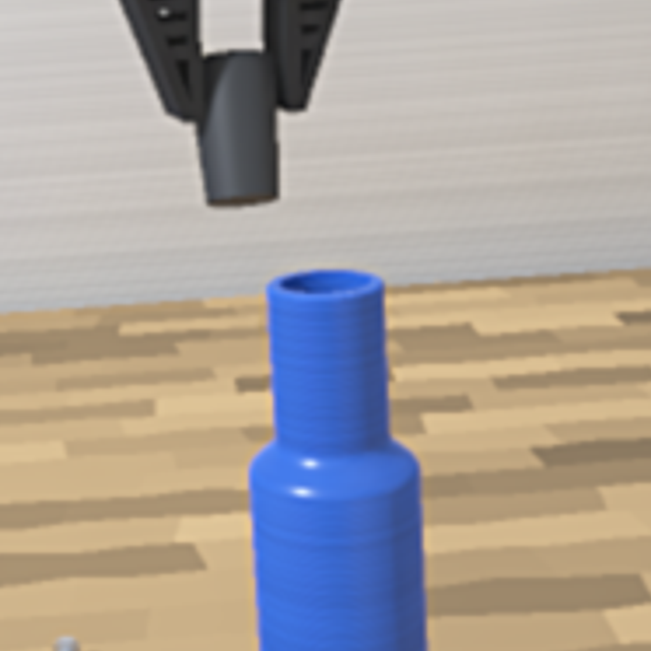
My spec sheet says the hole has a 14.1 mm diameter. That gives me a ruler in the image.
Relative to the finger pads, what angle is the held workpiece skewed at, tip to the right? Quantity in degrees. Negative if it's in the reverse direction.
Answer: -5
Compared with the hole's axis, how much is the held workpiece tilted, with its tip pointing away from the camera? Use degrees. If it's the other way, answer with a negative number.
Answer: -19
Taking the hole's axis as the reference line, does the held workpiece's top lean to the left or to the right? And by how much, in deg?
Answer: Left, 2 deg
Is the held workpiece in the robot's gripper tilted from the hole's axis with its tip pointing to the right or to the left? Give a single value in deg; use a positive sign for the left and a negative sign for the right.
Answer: -2
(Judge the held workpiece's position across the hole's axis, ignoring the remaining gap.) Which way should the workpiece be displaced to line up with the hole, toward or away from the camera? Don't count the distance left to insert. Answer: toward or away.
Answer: toward
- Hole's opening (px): (324, 282)
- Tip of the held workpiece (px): (243, 201)
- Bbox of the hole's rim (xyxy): [278, 271, 370, 293]
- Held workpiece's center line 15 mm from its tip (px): (234, 111)
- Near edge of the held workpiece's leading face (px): (241, 195)
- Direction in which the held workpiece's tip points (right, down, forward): [0.08, 0.98, -0.18]
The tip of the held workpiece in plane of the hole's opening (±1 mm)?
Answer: No
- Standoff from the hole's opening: 10.8 mm
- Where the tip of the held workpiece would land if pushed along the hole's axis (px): (247, 266)
